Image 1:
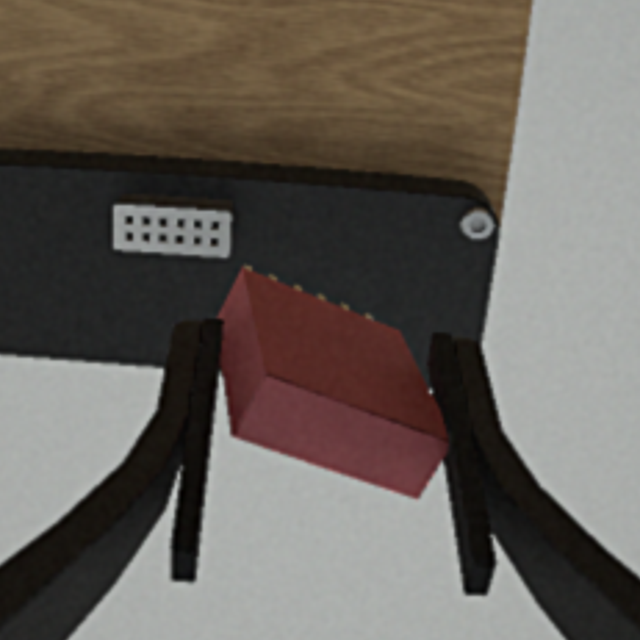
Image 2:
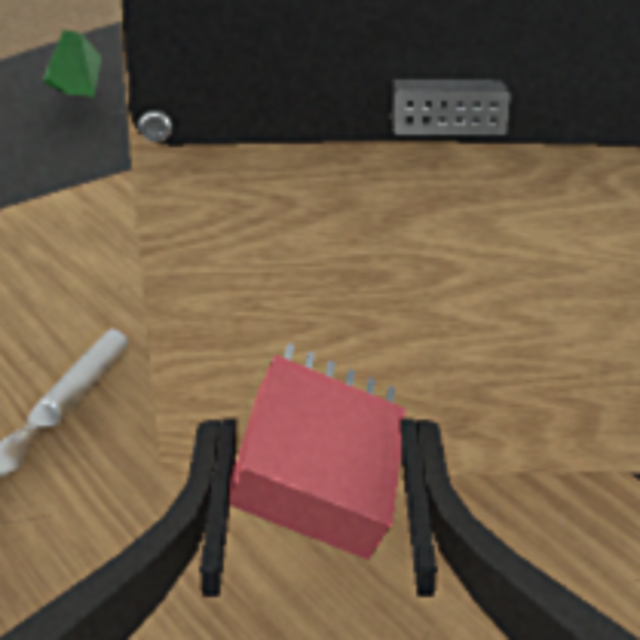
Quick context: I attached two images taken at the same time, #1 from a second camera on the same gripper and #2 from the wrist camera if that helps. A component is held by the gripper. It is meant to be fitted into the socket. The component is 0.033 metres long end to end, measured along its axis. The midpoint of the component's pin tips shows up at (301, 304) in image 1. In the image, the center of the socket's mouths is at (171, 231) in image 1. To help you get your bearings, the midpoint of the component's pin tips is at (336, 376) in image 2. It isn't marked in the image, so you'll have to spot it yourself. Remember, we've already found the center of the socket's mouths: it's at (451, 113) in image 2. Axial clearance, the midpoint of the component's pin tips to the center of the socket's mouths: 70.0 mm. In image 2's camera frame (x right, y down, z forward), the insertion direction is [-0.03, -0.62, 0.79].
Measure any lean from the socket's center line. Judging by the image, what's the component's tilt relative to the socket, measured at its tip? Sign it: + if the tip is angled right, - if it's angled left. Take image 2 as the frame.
9°
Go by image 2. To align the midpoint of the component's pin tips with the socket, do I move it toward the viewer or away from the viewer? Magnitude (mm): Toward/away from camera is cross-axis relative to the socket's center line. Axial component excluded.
11.1 mm toward
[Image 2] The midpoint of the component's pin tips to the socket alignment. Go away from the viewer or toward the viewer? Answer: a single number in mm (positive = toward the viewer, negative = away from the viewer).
11.1
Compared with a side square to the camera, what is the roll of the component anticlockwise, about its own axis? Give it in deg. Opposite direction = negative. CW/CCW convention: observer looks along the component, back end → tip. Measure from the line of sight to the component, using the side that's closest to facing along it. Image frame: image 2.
-13
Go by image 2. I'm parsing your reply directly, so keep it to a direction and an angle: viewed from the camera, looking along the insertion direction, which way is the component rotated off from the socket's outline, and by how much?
clockwise 22°
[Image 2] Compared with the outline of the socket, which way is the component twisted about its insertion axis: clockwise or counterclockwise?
It's twisted clockwise.
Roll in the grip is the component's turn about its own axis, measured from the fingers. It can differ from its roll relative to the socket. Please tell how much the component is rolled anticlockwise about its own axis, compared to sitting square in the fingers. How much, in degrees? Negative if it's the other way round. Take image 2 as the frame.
-22
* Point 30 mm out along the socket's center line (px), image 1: (146, 290)
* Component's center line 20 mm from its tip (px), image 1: (325, 378)
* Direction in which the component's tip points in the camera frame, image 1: [-0.14, -0.46, 0.88]
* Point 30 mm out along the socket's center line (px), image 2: (474, 171)
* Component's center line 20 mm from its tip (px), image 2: (320, 454)
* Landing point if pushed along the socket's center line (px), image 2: (321, 190)
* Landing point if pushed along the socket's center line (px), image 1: (312, 156)
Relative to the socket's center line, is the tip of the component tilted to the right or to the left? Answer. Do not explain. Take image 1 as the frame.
Left
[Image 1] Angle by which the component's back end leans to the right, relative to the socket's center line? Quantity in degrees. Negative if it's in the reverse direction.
9
